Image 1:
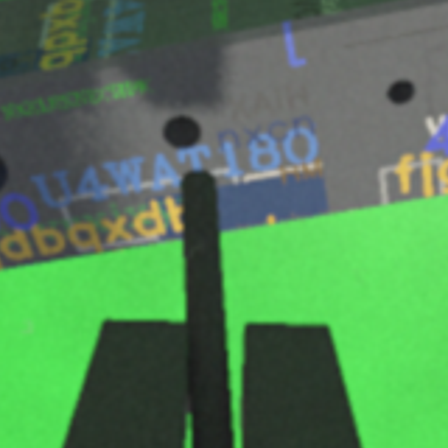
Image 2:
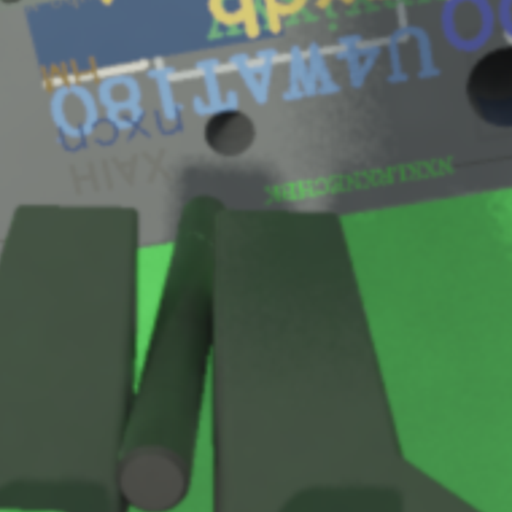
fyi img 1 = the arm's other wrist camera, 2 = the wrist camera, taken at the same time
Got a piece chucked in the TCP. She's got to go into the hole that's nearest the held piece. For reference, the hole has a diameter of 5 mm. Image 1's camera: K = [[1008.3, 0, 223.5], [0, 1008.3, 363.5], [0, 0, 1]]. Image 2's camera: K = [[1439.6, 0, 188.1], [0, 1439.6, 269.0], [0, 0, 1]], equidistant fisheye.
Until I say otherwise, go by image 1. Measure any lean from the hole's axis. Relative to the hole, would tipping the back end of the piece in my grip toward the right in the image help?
No
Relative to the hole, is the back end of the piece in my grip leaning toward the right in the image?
Yes
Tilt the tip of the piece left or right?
Right
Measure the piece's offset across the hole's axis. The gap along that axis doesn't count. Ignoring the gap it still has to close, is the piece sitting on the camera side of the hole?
Yes
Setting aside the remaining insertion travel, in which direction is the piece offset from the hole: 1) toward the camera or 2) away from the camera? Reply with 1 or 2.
1
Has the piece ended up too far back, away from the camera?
No
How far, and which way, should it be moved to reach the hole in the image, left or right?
2.0 mm left
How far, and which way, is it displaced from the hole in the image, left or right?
2.0 mm right
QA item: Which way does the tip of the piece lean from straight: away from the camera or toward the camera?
The tip leans 10° toward the camera.
